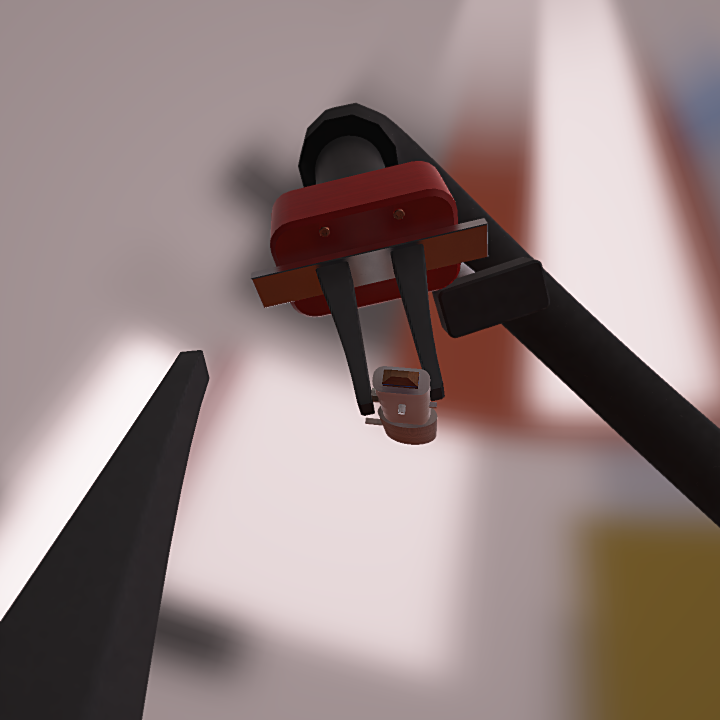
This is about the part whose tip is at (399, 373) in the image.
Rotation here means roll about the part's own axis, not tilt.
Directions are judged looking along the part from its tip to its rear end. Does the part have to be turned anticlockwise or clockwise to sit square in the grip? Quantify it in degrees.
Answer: 18° anticlockwise
